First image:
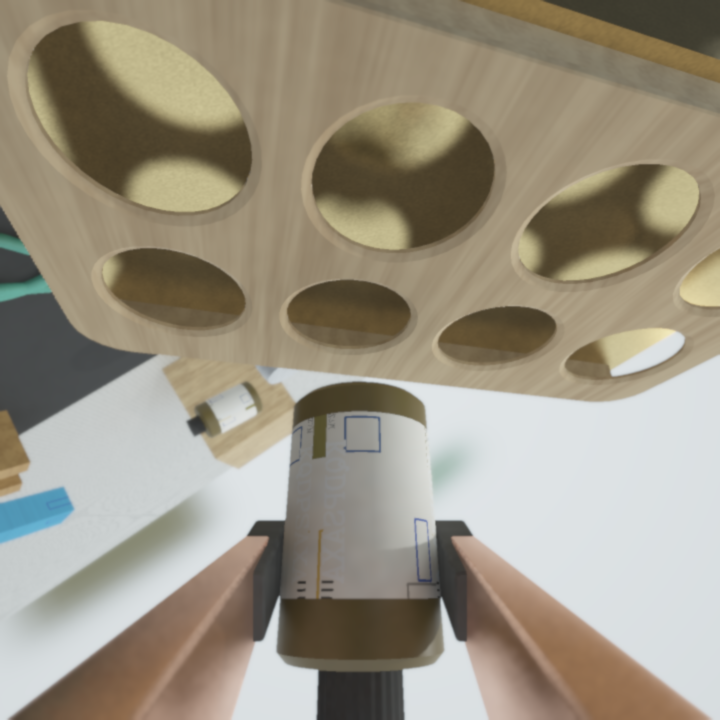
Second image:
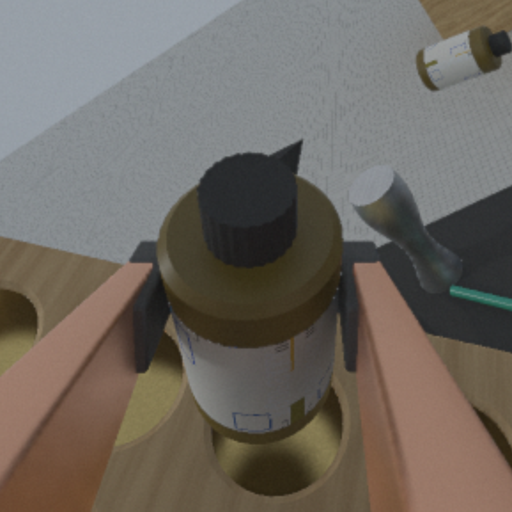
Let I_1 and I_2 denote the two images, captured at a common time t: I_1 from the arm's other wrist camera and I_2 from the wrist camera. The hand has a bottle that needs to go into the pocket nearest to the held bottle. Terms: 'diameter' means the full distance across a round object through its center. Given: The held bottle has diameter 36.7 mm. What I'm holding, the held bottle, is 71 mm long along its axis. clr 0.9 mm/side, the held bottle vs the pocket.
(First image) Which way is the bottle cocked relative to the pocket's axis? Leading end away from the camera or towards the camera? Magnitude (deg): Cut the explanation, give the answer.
0°
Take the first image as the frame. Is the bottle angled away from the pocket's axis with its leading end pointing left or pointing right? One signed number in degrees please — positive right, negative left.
0
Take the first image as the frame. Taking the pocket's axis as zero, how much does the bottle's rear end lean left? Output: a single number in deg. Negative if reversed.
0
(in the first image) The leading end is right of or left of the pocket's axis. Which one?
right
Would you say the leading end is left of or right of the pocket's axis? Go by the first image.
right
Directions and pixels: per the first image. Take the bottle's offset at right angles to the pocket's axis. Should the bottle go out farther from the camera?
No
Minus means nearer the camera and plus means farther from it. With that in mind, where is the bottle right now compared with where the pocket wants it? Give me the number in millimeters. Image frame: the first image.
+0.7 mm
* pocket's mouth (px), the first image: (348, 322)
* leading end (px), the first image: (359, 406)
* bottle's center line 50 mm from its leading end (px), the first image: (360, 610)
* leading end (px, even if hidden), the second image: (262, 370)
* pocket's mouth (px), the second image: (277, 418)
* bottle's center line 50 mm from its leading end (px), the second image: (253, 256)
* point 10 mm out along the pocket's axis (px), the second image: (276, 403)
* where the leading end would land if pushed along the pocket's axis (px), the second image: (266, 415)
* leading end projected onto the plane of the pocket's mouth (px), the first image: (359, 323)
